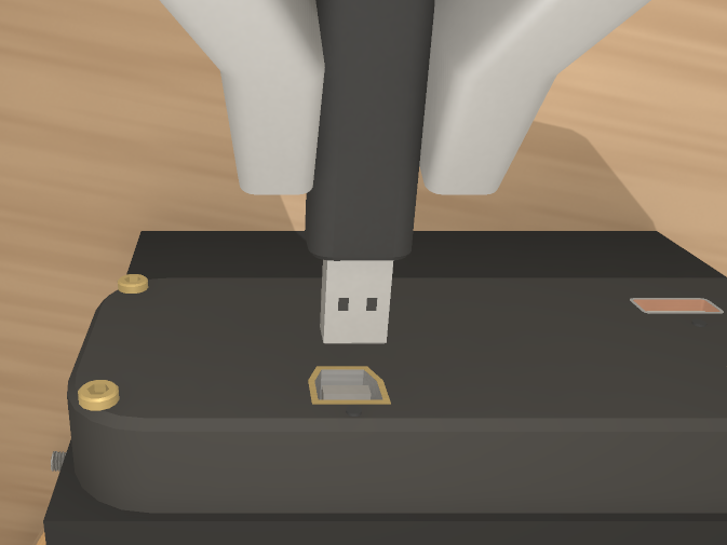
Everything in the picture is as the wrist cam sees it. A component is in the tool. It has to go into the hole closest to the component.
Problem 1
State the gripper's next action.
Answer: It's lined up and straight, so push it straight in.
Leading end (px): (350, 331)
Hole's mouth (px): (346, 384)
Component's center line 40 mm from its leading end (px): (371, 10)
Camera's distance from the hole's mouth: 10.4 cm
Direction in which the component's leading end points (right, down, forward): [0.00, 0.92, 0.39]
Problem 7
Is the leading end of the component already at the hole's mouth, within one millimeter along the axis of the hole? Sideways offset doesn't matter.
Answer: No
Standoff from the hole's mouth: 8.1 mm
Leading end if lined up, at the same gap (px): (350, 331)
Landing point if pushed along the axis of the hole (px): (347, 384)
